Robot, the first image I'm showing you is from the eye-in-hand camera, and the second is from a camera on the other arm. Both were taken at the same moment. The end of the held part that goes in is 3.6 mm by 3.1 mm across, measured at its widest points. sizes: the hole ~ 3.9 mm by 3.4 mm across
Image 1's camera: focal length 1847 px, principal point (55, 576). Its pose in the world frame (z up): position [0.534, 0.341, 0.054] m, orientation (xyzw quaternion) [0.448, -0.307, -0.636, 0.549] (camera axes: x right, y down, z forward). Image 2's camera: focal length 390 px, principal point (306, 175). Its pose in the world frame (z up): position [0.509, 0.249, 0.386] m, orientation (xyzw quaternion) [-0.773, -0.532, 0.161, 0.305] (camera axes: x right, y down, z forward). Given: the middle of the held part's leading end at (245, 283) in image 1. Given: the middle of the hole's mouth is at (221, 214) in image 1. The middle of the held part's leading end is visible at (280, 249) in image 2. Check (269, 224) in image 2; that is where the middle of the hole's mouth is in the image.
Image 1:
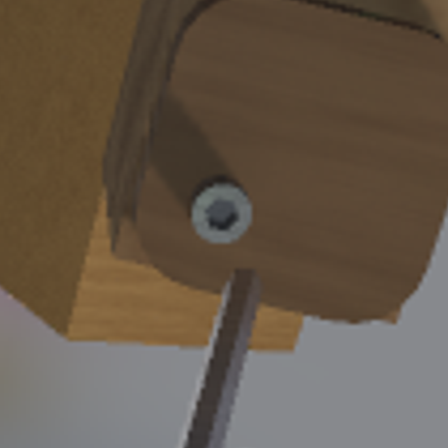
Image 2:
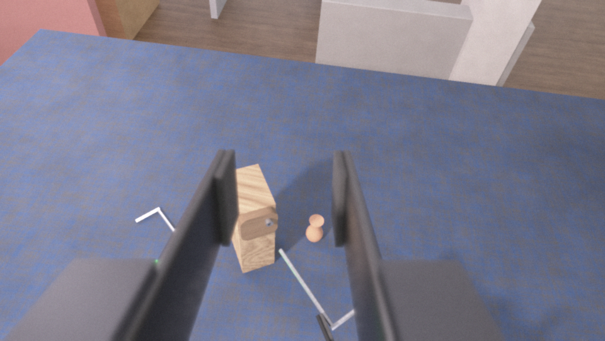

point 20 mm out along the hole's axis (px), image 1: (239, 263)
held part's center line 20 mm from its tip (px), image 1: (225, 356)
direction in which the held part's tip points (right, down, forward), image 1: [0.18, -0.46, 0.87]
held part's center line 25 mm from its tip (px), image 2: (296, 272)
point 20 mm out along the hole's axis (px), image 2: (277, 243)
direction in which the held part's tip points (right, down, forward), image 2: [-0.53, -0.61, 0.58]
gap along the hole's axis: 26.7 mm
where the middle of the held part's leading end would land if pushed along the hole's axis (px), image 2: (269, 224)
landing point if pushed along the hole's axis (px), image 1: (221, 215)
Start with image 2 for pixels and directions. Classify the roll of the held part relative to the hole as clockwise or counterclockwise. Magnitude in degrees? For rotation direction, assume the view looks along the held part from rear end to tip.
Can't tell exactly from this view: somewhere between 6 degrees counterclockwise and 38 degrees counterclockwise. I'd look again from closer, or from another side.
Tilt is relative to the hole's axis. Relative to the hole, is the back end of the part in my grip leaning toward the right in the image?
Yes
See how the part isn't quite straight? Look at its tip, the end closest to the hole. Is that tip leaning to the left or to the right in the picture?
Left
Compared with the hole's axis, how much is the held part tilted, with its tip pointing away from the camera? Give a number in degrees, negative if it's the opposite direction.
3
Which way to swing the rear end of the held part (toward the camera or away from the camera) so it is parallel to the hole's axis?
away
